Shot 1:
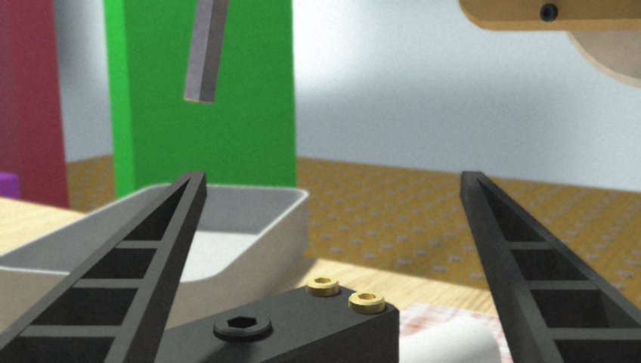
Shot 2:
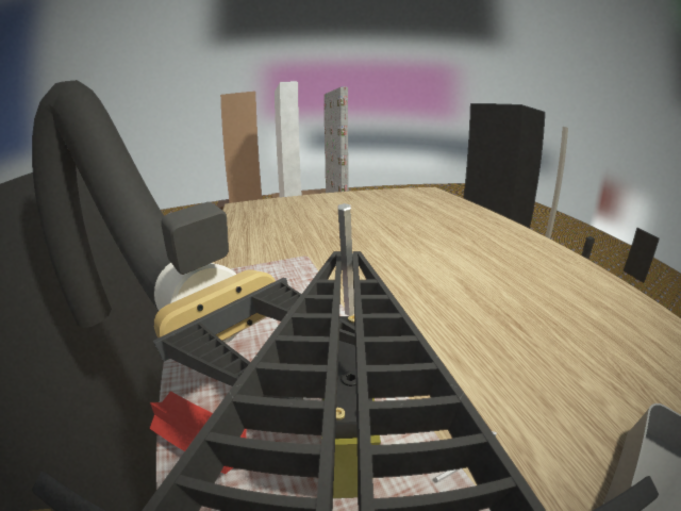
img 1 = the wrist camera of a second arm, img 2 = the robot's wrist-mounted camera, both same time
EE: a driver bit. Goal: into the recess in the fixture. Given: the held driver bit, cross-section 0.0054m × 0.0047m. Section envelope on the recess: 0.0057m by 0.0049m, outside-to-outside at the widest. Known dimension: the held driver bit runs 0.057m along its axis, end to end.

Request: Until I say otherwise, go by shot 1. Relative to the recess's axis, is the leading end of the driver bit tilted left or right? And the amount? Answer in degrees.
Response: left, 10.6°
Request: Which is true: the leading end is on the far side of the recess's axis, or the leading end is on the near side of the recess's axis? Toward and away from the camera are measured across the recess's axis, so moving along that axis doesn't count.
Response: near side
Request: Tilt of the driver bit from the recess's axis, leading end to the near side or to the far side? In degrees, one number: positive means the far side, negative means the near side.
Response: -3.7
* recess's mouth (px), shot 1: (242, 322)
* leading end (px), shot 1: (198, 101)
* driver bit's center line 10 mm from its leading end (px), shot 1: (207, 37)
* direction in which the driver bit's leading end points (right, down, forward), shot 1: [-0.16, 0.98, 0.12]
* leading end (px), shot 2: (349, 312)
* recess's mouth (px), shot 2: (350, 377)
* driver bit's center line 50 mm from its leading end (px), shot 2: (345, 221)
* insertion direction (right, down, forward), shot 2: [0.01, 0.90, 0.43]
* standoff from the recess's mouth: 39 mm
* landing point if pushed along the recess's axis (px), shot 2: (349, 367)
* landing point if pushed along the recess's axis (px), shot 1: (208, 334)
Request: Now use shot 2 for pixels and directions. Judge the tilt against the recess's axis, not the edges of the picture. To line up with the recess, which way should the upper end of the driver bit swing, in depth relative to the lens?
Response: Away from the lens
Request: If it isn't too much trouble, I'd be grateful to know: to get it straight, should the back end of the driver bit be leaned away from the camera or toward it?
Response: Away
